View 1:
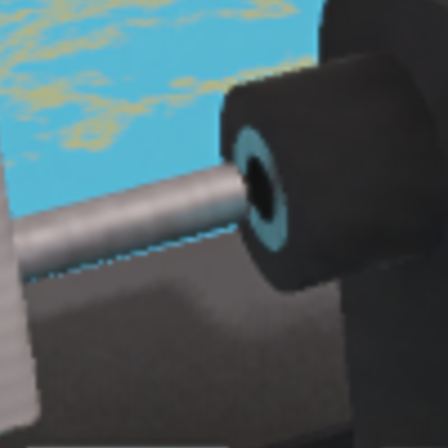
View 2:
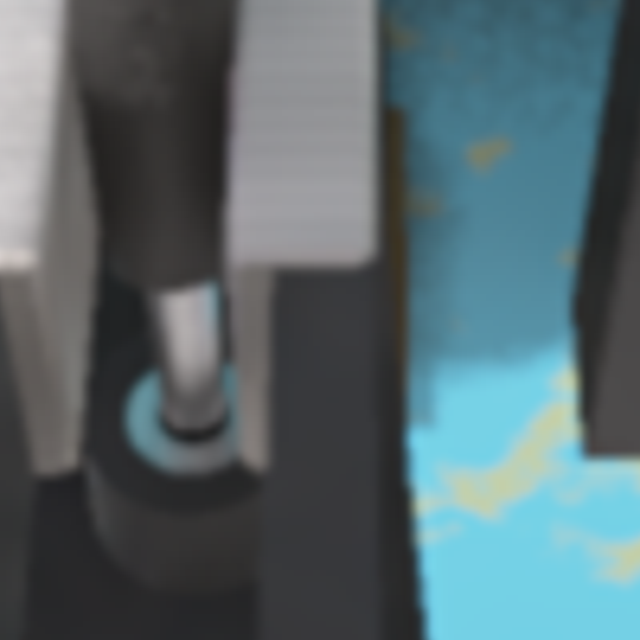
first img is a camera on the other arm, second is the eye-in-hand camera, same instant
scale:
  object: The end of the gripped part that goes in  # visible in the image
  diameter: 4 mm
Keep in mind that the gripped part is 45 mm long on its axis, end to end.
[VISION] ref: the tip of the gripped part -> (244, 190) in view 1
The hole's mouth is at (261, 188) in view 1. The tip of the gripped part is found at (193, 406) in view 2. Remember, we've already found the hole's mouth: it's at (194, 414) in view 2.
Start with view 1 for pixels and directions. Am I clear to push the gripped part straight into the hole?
Yes. It's lined up and straight, so guide it straight in.
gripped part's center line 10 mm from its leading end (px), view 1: (95, 230)
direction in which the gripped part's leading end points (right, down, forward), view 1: [0.90, -0.20, 0.39]
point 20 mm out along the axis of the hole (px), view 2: (173, 219)
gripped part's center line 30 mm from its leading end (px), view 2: (160, 93)
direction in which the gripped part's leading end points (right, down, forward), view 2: [-0.02, 0.67, 0.74]
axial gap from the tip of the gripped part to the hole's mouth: 1 mm
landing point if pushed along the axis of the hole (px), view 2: (194, 416)
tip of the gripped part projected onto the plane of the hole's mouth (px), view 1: (260, 186)

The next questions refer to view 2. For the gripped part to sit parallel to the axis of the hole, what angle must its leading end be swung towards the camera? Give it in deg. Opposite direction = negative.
0

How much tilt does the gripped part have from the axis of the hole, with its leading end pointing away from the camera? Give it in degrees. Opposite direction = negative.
0
